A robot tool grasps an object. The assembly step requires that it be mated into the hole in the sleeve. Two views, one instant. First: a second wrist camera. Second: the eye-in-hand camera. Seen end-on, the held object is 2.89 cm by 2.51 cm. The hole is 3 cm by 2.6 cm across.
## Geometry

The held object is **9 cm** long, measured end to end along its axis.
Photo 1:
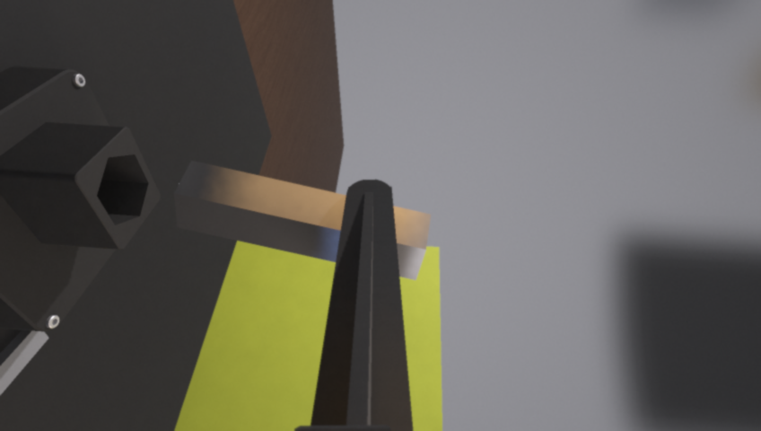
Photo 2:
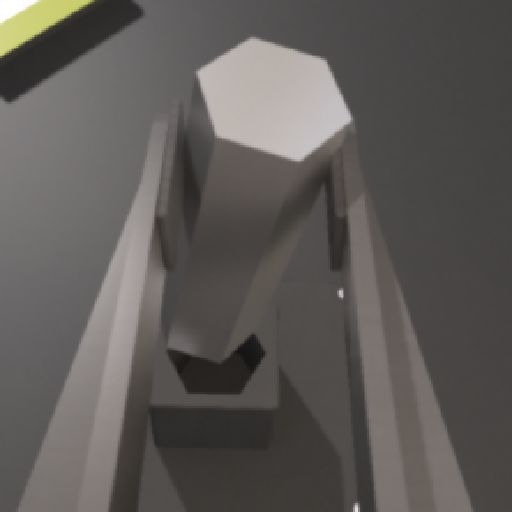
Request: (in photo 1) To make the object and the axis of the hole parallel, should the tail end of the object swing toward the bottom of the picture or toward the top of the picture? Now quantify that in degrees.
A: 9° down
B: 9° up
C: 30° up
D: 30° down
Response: B
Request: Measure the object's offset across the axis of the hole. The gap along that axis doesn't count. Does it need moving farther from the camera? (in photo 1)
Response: Yes.
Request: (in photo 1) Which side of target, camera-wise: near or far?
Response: Near.
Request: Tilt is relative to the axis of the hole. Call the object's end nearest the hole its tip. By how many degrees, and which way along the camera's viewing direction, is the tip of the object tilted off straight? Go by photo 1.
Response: 2° toward the camera
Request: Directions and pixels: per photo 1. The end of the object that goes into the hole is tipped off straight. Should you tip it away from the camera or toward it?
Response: away
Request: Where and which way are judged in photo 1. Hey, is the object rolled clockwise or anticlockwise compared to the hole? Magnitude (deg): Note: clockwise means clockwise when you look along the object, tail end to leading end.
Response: clockwise, 12°
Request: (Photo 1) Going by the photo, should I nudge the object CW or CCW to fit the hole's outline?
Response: Nudge it 12° CCW.
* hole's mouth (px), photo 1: [125, 188]
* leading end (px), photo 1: [193, 194]
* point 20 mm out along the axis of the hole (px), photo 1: [174, 192]
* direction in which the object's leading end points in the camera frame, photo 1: [-0.98, -0.22, -0.02]
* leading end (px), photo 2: [207, 311]
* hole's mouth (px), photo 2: [216, 351]
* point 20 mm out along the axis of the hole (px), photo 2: [216, 318]
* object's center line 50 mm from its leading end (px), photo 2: [237, 213]
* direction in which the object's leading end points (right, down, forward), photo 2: [-0.20, 0.62, 0.76]
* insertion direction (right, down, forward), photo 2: [-0.06, 0.68, 0.73]
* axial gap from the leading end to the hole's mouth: 29.5 mm
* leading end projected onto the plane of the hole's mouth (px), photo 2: [207, 361]
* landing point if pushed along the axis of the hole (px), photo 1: [118, 189]
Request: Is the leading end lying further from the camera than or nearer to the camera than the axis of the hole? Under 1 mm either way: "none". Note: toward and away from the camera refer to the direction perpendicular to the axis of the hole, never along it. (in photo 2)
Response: nearer
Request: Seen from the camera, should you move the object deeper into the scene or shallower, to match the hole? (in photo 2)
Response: Deeper
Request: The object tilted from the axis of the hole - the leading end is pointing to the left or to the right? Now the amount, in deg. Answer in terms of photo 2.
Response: left, 8°
